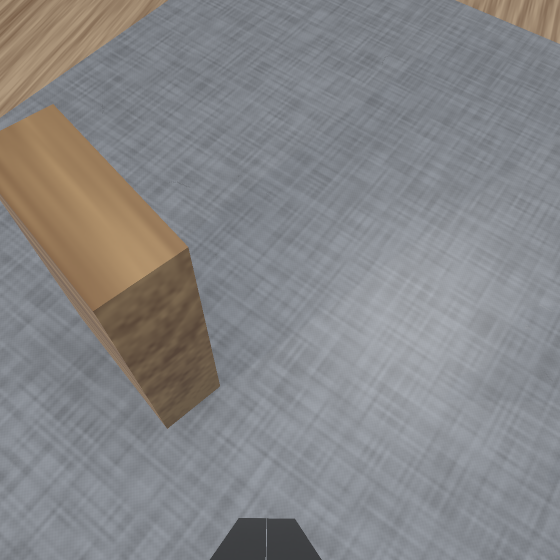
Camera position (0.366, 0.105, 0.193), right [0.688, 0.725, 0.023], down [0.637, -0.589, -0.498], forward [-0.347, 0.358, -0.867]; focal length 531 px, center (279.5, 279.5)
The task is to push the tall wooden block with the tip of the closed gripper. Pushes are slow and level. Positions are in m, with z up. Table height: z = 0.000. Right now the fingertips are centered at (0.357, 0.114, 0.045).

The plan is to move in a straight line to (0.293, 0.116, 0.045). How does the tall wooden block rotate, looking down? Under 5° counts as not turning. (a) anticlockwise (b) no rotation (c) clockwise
c
